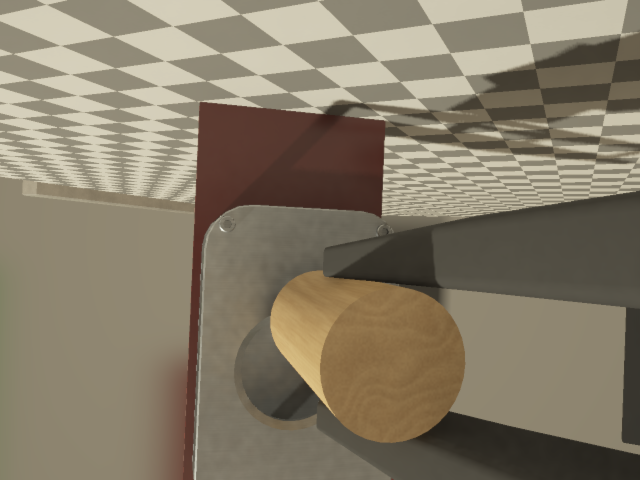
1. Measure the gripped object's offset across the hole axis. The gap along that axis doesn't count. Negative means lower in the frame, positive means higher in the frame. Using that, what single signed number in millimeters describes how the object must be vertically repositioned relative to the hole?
-14.1 mm
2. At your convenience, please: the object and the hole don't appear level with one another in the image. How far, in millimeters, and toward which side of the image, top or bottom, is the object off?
Toward the top, 14.1 mm
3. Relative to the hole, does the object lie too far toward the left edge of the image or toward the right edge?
It lies too far toward the right edge.
